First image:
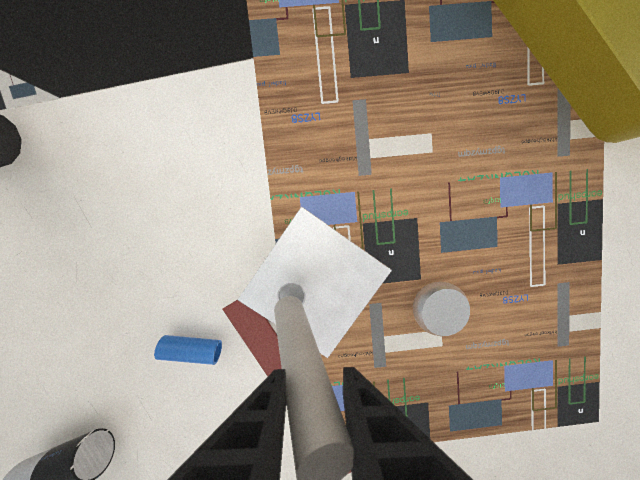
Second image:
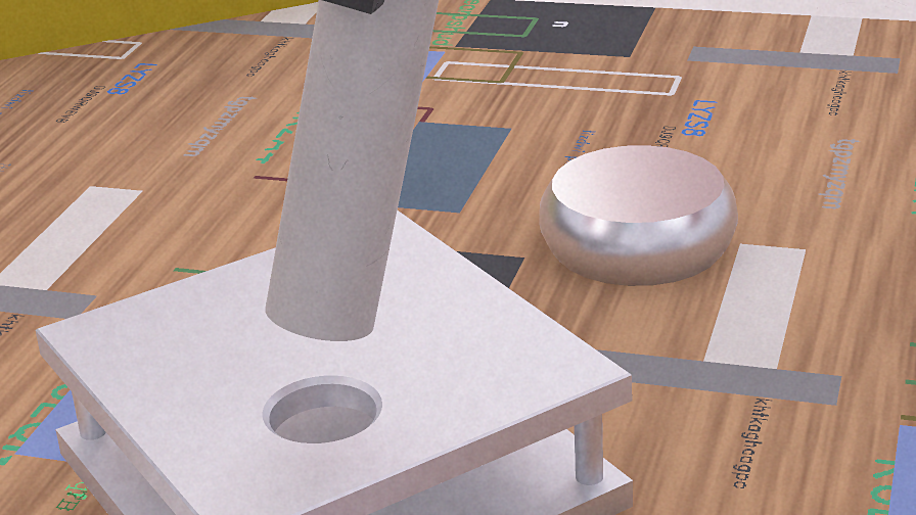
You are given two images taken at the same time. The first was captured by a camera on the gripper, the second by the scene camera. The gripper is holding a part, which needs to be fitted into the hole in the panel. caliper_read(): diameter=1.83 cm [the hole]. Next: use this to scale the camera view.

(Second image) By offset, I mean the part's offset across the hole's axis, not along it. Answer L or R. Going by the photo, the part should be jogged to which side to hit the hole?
L

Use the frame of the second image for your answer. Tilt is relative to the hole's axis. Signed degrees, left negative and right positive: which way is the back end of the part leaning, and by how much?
+15.5°

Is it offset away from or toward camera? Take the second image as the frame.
Toward

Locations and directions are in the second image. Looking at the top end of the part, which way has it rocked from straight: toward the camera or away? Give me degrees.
Away from the camera, 6.6°
